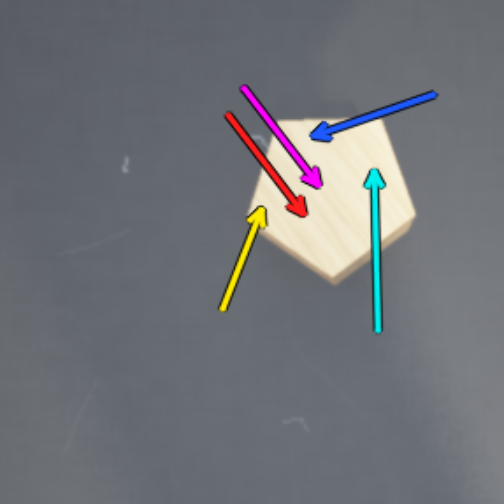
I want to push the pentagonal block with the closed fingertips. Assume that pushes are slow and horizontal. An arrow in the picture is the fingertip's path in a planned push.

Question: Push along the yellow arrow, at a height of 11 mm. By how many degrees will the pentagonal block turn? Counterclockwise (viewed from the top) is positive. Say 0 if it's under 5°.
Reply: -25

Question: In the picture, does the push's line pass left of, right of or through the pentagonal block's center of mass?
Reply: Left of it

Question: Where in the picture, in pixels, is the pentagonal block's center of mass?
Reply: [332, 199]

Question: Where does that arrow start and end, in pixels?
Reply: From [222, 309] to [261, 209]
